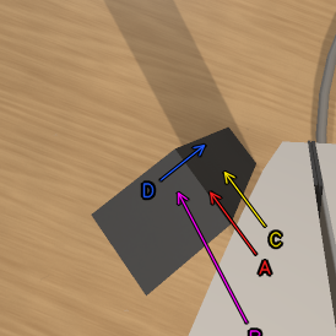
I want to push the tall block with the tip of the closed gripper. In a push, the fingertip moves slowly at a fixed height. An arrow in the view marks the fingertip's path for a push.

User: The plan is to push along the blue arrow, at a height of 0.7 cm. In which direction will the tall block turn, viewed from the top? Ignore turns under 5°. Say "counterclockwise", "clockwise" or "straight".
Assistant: clockwise
